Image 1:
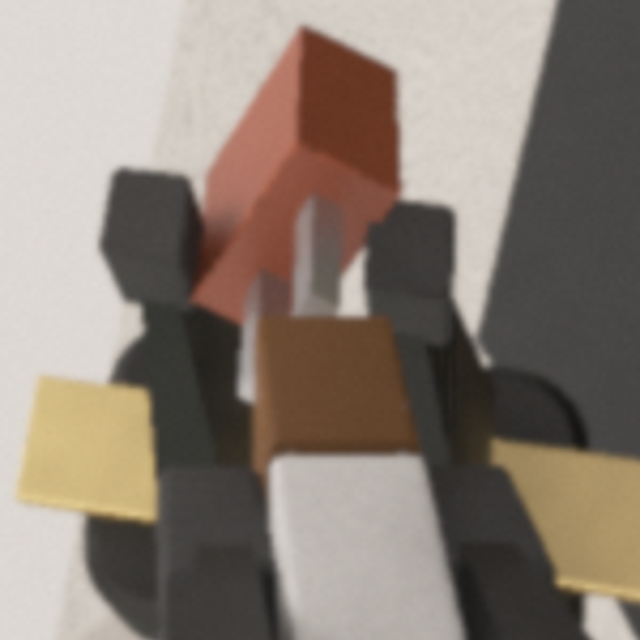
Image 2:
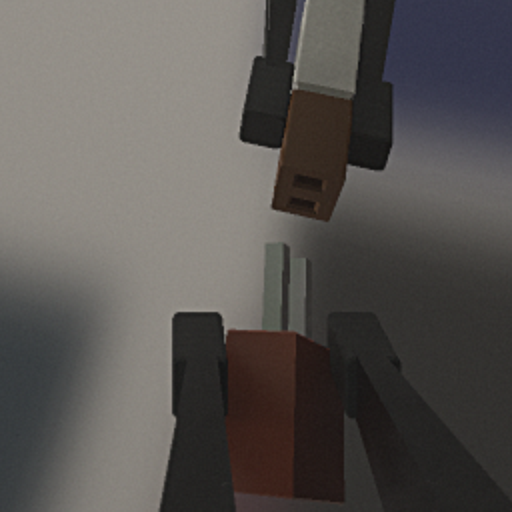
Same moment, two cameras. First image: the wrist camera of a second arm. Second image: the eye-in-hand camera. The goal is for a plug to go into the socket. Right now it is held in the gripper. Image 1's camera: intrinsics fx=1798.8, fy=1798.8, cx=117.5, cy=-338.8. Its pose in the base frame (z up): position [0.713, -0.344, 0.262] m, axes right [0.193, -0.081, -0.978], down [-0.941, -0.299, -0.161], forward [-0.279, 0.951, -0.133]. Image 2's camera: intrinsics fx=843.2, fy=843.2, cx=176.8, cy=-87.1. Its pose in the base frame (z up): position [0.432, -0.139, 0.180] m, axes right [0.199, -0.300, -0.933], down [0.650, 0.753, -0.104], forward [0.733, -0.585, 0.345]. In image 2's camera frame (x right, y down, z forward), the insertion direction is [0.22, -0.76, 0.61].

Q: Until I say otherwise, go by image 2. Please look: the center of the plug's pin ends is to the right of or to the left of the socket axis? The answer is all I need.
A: Left

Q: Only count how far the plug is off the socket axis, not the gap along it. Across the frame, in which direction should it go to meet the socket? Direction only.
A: right

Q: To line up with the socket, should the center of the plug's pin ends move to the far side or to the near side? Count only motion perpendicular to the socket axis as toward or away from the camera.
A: Far side

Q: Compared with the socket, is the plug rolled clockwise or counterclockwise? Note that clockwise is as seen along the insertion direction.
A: Counterclockwise

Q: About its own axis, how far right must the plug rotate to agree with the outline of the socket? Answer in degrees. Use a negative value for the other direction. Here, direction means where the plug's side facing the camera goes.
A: 27

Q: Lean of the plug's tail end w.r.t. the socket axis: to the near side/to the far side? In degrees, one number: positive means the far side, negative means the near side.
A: 5

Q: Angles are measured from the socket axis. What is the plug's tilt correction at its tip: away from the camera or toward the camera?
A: The tip needs 5° away from the camera.

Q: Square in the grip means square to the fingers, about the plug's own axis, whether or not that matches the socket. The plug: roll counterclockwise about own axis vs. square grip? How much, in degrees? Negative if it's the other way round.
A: 28

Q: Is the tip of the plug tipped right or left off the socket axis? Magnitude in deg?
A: 7 degrees left

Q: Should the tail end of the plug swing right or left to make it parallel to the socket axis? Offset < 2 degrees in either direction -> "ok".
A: Left
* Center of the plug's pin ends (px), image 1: (289, 352)
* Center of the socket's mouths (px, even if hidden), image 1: (320, 426)
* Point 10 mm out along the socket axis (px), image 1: (309, 357)
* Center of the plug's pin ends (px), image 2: (289, 252)
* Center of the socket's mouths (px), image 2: (306, 194)
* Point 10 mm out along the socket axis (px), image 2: (299, 243)
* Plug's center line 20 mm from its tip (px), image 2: (286, 368)
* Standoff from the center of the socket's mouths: 13 mm
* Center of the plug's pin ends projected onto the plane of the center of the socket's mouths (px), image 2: (298, 190)
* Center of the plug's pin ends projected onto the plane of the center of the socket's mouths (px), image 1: (301, 439)
